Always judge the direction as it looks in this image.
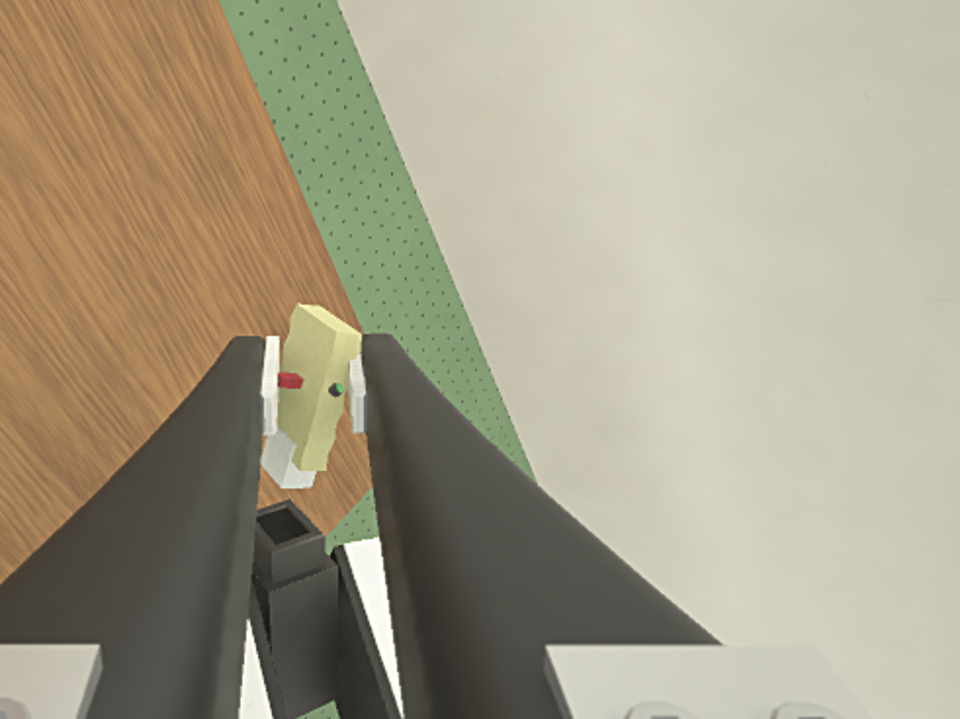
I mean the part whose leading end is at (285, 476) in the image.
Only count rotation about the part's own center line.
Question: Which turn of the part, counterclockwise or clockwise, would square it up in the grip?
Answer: Clockwise
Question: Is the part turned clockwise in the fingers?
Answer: No
